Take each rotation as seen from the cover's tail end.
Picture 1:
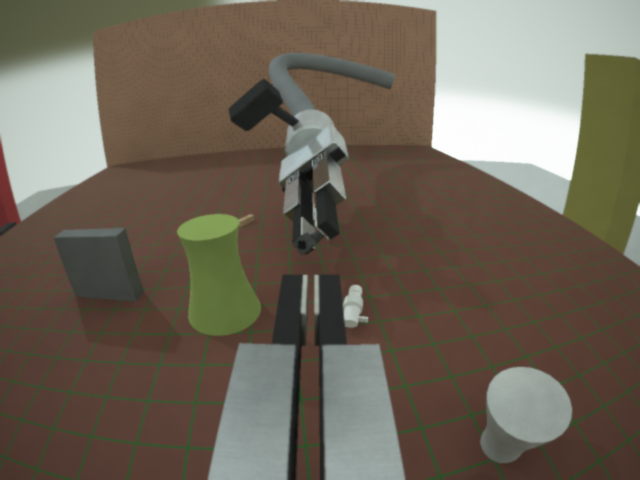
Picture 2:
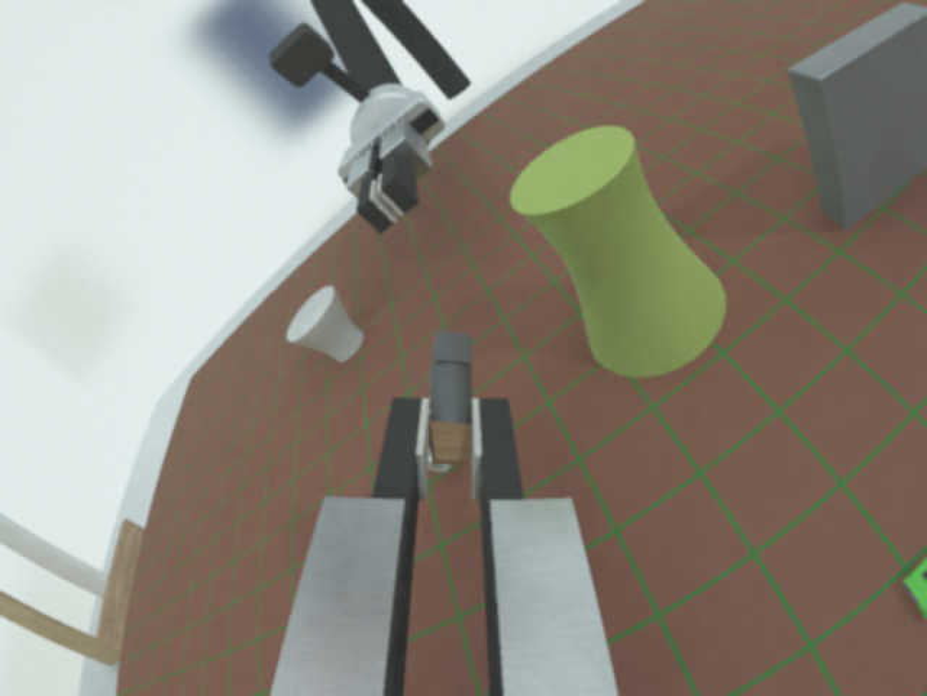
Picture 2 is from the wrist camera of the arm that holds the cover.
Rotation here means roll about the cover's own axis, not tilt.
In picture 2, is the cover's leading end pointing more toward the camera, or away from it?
away
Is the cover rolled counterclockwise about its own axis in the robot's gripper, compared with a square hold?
no
